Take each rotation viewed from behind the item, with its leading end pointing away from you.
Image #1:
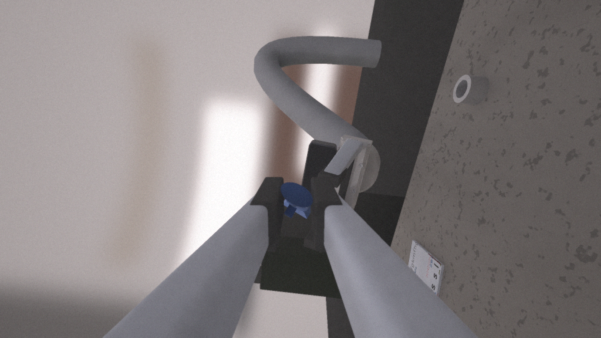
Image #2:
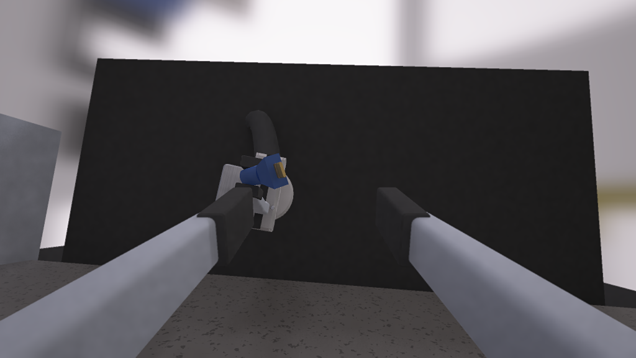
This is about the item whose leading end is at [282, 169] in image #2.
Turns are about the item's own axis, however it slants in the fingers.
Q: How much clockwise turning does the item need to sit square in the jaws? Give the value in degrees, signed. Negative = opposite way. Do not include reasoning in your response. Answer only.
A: -31
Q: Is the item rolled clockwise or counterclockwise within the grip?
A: clockwise
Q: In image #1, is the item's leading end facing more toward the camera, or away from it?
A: away
